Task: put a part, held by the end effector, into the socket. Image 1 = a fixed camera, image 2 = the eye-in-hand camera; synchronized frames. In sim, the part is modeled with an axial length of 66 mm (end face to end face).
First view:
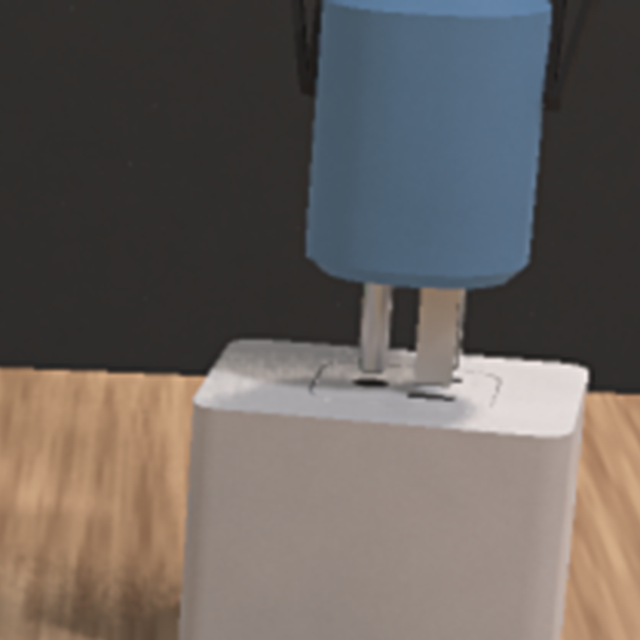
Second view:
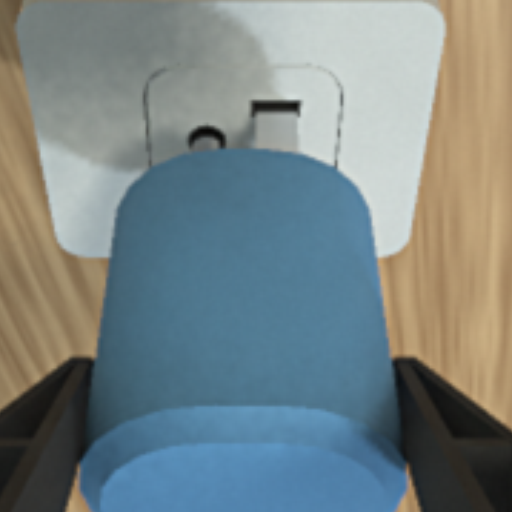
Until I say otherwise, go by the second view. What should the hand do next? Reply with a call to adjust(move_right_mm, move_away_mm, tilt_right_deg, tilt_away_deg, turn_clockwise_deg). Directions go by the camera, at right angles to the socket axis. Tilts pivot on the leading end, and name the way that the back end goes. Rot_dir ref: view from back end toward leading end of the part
adjust(0.0, 0.2, 0, 0, 0)
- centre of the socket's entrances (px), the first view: (405, 385)
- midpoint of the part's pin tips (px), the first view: (406, 374)
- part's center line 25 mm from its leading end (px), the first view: (418, 229)
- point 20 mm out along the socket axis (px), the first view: (414, 270)
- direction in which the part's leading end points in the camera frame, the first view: [-0.02, 0.93, 0.36]
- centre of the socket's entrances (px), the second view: (243, 141)
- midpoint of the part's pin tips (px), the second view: (243, 147)
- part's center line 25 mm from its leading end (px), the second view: (243, 255)
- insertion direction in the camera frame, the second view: [0.00, -0.72, 0.70]
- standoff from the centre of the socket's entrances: 2 mm
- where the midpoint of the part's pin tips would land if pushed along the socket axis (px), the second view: (243, 140)
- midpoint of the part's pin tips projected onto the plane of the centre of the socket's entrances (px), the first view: (405, 385)
